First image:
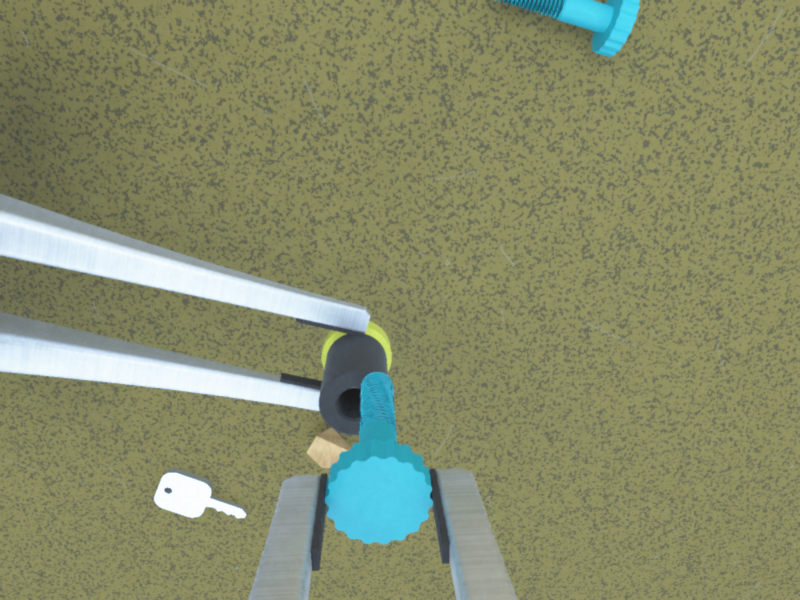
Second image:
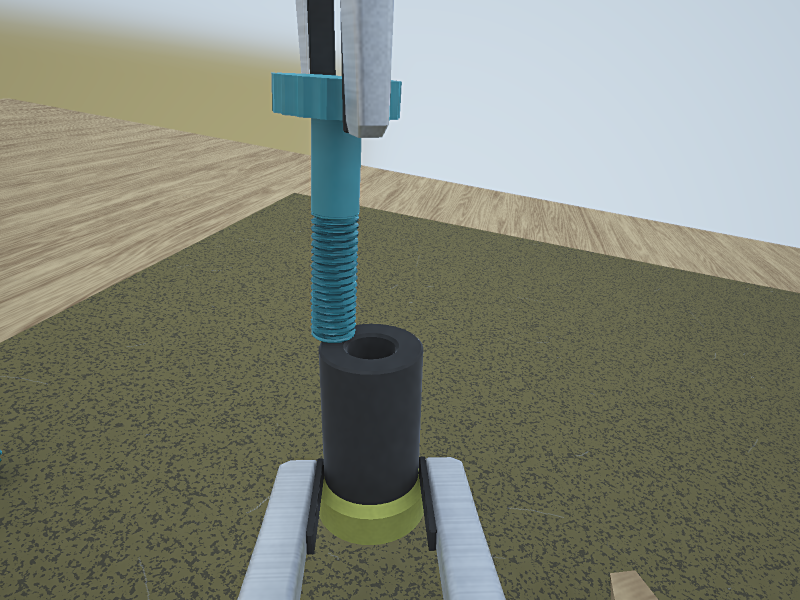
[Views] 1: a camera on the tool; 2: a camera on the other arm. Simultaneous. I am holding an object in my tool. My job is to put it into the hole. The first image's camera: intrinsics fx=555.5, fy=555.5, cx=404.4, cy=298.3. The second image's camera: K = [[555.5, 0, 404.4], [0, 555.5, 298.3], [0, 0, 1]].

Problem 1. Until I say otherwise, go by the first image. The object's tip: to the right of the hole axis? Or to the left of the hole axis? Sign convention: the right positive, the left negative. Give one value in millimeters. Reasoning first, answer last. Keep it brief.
Tip at (377, 385), hole at (354, 404)
Gap along the axis ≈ 0.3 mm
Pushed straight in, it lands at (377, 384)
Its miss has a component of 22.4 px to the right
Scale that way ≈ 4.0 px/mm
Offset = 22.4 / 4.0 = 5.6 mm
So: 5.6
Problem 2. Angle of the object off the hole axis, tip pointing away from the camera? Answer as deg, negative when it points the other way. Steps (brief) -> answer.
Tip at (377, 385)
30 mm back along its center line: (378, 458)
If it were straight, that would be at (379, 453)
The difference has a component of 5.8 px further from the camera
At about 4.4 px/mm, that's 5.8 / 4.4 = 1.3 mm
Its back end leans asin(1.3 / 30) = 2° that way, so its tip points nearer to the camera
So: -2
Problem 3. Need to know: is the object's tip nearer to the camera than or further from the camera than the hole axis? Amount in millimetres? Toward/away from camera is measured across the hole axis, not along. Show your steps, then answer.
The first image: tip at (377, 385), hole at (354, 404)
The second image: tip at (333, 333), hole at (371, 345)
Let g be the gap along the axis, d the offset away from the first image's camera, and s the offset to the right in the first image
s ≈ 5.6 mm
In the first image it looks -4.9 mm out along the axis: 0.47 g + 0.88 d - 0.04 s = -4.9
In the second image it looks 2.1 mm out along the axis: 0.88 g + 0.12 d + 0.45 s = 2.1
Solving: g = 0.3 mm, d = -5.5 mm
So: nearer, 5.5 mm
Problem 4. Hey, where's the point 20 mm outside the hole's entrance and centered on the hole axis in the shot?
(352, 448)
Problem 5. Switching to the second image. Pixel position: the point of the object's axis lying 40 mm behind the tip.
(337, 94)
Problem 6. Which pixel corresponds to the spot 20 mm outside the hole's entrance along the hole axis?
(370, 233)
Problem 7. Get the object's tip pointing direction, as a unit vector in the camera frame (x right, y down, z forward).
[-0.06, 0.92, 0.38]
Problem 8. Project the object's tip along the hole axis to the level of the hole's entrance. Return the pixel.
(333, 335)
